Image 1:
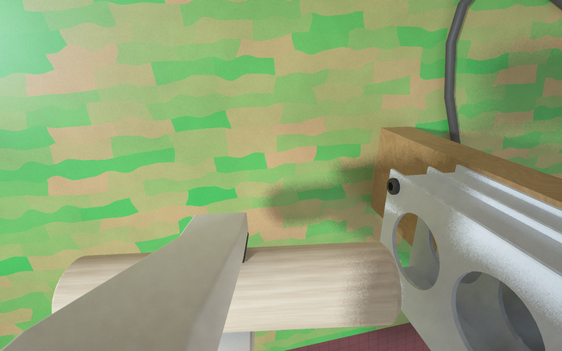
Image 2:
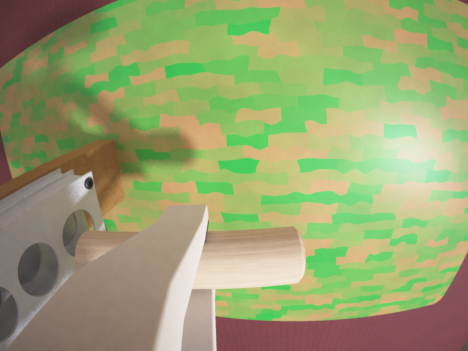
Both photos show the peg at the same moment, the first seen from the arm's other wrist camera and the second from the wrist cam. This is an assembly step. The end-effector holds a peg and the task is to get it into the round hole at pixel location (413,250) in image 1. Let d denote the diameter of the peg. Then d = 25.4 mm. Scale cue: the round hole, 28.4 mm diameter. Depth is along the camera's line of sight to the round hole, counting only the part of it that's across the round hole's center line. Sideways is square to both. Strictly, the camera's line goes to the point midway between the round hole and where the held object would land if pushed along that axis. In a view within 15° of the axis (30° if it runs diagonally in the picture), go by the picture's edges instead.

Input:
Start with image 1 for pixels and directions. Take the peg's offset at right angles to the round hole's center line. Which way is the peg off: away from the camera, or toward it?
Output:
toward

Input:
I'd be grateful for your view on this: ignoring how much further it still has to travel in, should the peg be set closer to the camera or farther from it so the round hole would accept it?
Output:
farther

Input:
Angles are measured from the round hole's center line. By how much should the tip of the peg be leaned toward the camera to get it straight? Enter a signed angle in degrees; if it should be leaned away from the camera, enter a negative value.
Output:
-10°

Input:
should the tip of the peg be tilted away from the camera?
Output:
yes

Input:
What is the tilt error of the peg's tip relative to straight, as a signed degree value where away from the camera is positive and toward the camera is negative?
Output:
-10°

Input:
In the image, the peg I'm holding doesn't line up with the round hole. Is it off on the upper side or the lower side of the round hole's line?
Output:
lower

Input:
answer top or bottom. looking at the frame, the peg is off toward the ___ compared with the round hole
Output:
bottom

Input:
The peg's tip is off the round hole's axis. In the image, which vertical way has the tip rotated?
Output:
Down

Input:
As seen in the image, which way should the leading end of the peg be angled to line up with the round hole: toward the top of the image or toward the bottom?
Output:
top
